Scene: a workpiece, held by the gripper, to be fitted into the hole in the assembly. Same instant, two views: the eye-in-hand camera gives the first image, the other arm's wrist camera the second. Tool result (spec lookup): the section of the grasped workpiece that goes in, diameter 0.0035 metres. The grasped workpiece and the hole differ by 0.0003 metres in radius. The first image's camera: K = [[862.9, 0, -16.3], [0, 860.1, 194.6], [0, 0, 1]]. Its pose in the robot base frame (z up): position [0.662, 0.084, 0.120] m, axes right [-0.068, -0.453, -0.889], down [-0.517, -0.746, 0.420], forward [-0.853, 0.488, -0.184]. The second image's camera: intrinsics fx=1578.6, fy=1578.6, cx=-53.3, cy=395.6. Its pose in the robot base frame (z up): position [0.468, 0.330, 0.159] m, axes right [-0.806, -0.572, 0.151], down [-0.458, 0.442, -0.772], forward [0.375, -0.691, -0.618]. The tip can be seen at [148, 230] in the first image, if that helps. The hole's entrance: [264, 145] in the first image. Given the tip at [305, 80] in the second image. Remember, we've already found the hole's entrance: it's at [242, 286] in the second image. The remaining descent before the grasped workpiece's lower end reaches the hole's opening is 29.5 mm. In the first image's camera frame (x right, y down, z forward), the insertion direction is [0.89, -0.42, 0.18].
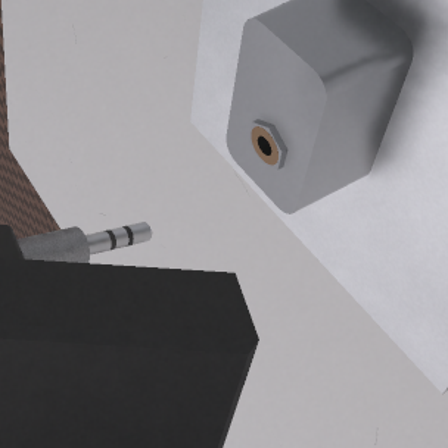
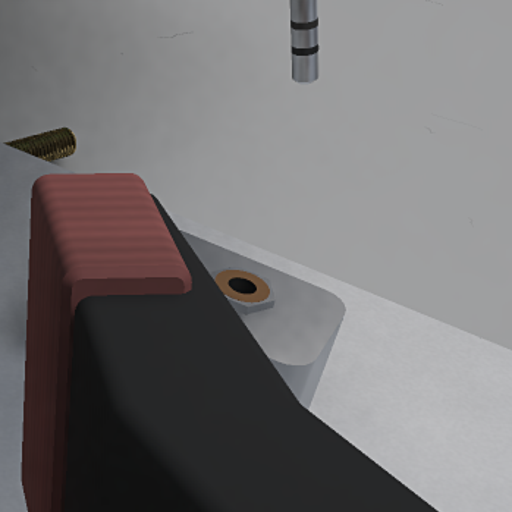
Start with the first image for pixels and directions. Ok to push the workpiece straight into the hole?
Not yet. Tilt the workpiece's rear end 12° down in the image and 14° farther from the camera, pivoting on its tip. Shift the workpiece 4.4 mm up in the image and 4.4 mm farther from the camera. Then guide it straight in.

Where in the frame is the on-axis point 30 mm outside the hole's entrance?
[126, 213]

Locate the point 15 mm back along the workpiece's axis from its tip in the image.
[73, 248]

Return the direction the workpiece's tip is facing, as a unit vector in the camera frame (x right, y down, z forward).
[0.91, -0.18, 0.38]

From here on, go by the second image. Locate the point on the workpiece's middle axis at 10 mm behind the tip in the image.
[303, 8]

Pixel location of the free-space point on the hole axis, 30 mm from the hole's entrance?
[304, 97]

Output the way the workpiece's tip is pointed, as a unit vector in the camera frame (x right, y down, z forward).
[0.14, 0.83, 0.54]

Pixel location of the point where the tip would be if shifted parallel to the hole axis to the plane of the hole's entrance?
[246, 263]

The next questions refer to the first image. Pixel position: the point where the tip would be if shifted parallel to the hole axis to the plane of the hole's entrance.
[287, 161]
